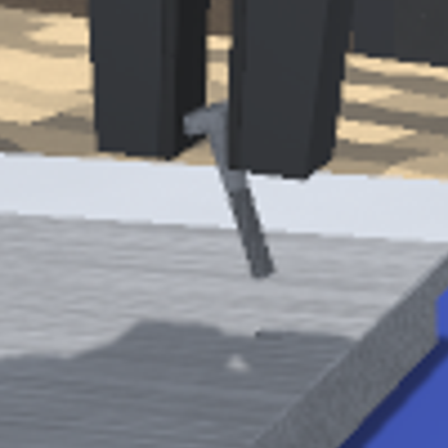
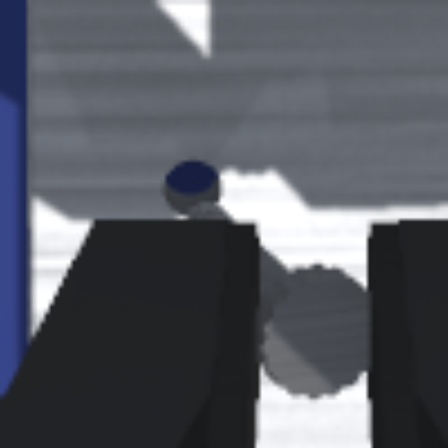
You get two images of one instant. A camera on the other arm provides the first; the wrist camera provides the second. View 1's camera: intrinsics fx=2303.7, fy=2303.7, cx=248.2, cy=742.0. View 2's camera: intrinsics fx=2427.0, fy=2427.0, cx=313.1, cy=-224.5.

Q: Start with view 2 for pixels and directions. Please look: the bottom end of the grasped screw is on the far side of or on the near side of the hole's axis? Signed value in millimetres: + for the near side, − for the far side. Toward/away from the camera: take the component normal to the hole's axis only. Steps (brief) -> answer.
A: View 2: tip at (204, 223), hole at (192, 188)
View 1: tip at (264, 276), hole at (270, 334)
Let g be the gap along the axis, d the offset away from view 2's camera, and s the offset to the right in view 2
s ≈ 0.5 mm
In view 2 it looks 2.3 mm out along the axis: 0.31 g + 0.95 d = 2.3
In view 1 it looks 6.7 mm out along the axis: 0.95 g + 0.3 d + 0.08 s = 6.7
Solving: g = 7.0 mm, d = 0.1 mm
Answer: -0.1
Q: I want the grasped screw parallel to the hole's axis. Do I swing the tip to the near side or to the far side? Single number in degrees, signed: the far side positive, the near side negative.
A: 2
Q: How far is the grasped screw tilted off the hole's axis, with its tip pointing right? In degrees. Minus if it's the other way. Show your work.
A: Tip at (204, 223)
20 mm back along its center line: (321, 336)
If it were straight, that would be at (219, 343)
The difference has a component of 102.9 px right
At about 18.08 px/mm, that's 102.9 / 18.08 = 5.7 mm
Its back end leans asin(5.7 / 20) = 17° that way, so its tip points left
Answer: -17
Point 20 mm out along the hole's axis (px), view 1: (264, 165)
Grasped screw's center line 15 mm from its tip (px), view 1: (225, 151)
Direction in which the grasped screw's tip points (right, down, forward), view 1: [0.30, 0.89, 0.35]
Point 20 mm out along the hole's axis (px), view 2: (204, 297)
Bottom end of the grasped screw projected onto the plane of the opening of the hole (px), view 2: (200, 188)
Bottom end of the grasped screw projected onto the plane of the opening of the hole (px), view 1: (266, 333)
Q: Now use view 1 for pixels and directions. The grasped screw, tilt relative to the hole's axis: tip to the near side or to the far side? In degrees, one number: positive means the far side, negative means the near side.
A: -6
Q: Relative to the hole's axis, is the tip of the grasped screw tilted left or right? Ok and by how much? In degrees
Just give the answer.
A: 15 deg right
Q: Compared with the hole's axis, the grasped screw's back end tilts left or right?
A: Left
